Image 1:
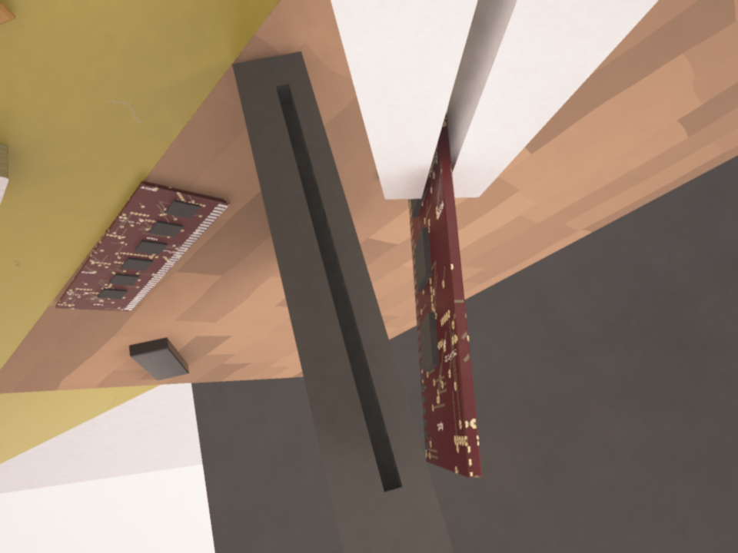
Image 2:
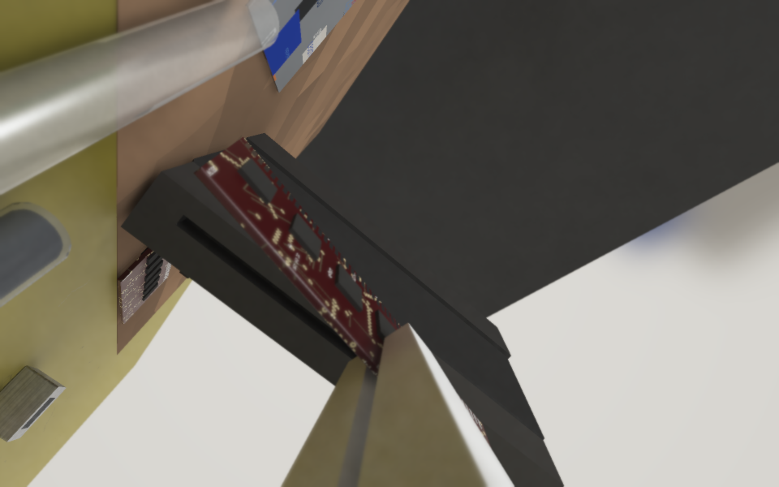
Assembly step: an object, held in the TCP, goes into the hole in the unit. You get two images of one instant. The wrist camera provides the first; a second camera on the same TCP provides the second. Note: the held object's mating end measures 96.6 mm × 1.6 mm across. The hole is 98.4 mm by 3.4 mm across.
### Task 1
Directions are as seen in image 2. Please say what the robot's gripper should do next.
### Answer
Tilt the object's back end 5° left and 4° closer to the camera, pivoting on its leading end. Roll it 13° counterclockwise, as seen from its back end. Move the object 9 mm left and 16 mm farther from the camera. Then slide it straight in.
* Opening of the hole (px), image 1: [328, 252]
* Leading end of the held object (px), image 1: [412, 212]
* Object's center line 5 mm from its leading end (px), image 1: [416, 201]
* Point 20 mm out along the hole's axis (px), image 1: [322, 203]
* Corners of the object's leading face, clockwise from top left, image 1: [396, 32], [403, 32], [433, 446], [424, 446]
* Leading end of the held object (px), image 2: [375, 300]
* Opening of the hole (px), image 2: [332, 337]
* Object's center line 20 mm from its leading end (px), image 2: [380, 344]
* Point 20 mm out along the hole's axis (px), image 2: [323, 376]
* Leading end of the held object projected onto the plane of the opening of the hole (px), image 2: [376, 287]
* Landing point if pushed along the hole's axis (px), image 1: [408, 232]
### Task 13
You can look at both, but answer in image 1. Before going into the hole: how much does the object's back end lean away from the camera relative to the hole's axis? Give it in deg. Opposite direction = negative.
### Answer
-6
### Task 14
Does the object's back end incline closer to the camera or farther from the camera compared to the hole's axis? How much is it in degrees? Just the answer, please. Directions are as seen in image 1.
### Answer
Closer, 6°
